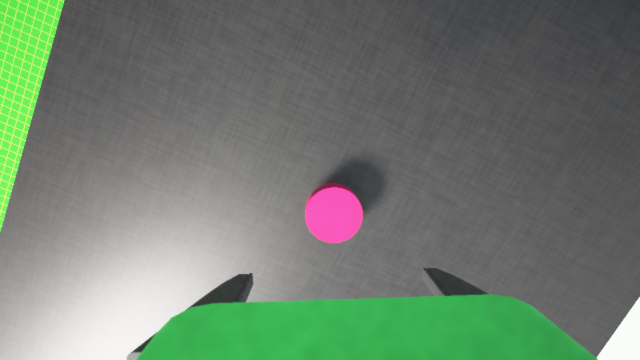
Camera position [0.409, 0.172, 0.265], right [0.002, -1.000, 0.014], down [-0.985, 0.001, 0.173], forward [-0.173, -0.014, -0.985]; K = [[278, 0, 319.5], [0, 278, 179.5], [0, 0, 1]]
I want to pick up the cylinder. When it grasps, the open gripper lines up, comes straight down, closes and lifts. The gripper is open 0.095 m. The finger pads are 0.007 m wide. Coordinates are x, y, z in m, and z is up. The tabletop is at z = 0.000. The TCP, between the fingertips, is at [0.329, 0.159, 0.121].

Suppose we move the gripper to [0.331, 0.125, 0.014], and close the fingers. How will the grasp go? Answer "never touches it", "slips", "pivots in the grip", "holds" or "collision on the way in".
collision on the way in

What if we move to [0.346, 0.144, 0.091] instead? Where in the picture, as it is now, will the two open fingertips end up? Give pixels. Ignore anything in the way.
[285, 229] and [429, 225]

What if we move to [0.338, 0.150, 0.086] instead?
[278, 238] and [417, 234]
